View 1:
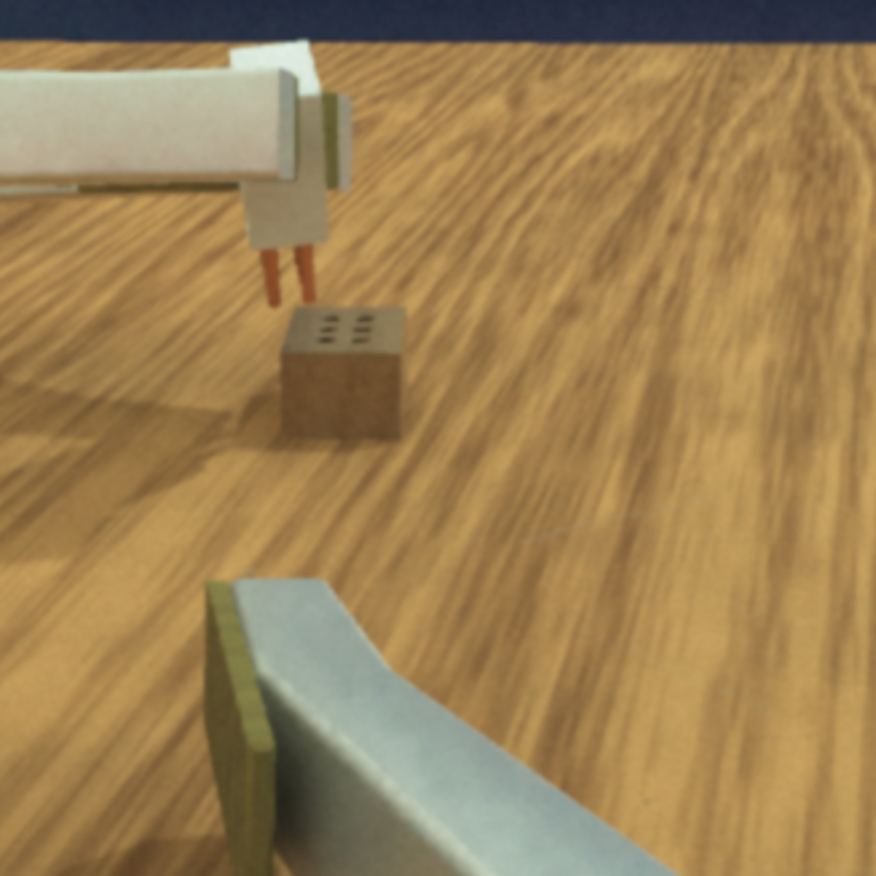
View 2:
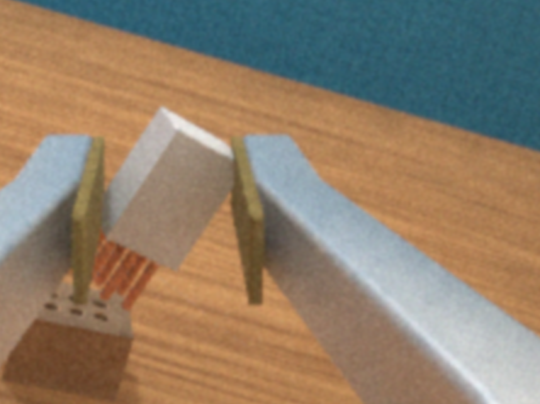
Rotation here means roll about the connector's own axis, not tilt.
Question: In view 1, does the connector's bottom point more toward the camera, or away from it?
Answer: Away

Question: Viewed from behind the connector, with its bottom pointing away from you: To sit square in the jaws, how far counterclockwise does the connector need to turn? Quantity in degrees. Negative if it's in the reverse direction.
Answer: -20

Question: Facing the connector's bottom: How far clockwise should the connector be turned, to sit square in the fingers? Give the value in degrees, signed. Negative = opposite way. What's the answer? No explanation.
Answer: -20

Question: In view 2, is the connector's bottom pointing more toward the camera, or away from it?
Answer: Away
